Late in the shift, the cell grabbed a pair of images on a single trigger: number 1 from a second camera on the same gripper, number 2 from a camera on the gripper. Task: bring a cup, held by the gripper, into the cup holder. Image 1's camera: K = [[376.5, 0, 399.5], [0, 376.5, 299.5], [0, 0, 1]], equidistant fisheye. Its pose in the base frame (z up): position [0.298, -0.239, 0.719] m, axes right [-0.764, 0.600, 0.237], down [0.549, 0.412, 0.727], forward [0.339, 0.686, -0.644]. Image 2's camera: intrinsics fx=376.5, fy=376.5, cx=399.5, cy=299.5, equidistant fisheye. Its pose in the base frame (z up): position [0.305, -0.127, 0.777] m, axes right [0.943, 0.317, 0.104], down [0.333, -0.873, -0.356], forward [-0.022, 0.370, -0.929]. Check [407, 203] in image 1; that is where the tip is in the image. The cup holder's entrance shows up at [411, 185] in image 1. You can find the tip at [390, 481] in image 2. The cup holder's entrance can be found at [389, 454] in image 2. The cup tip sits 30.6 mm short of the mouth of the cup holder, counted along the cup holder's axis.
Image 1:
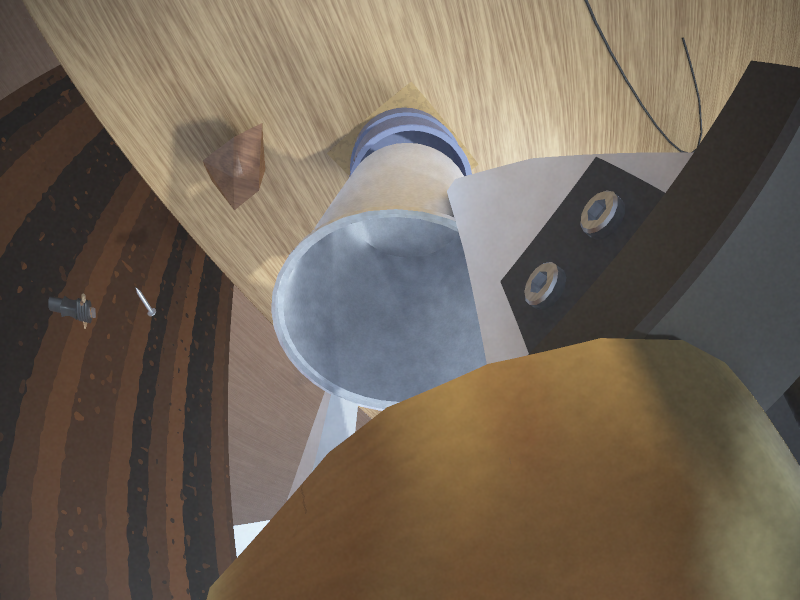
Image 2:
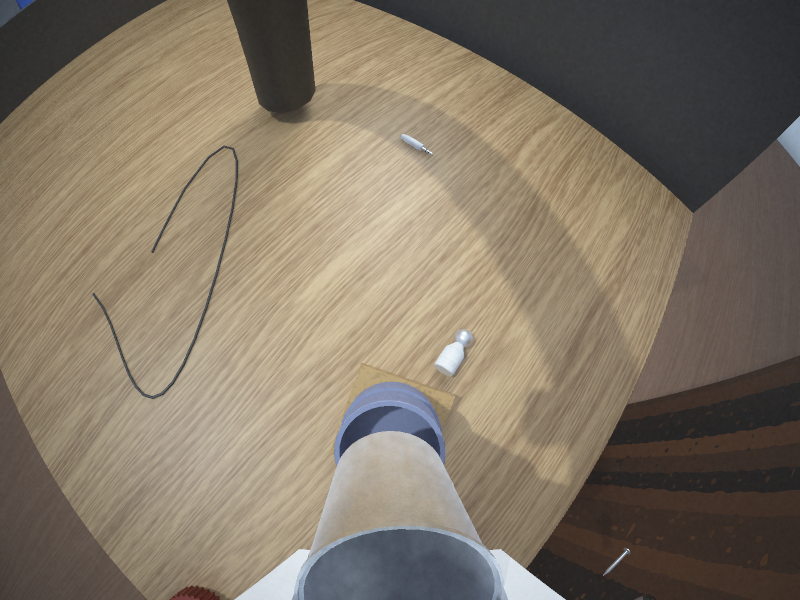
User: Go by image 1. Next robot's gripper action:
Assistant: Swing the cup's rear end 5° to the right, pivoting on its tip. Move the cup 4 mm to the right and 2 mm further from the camera. Then slide it straight in.
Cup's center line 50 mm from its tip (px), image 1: [403, 258]
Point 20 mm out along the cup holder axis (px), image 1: [414, 198]
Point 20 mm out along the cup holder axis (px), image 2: [388, 466]
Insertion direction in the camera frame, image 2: [-0.01, 0.08, 1.00]
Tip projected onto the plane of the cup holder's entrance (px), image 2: [391, 461]
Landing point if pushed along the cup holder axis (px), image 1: [403, 183]
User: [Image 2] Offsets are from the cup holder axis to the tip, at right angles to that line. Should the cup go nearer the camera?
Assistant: Yes
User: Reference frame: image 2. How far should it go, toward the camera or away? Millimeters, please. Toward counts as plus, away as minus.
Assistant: +4 mm
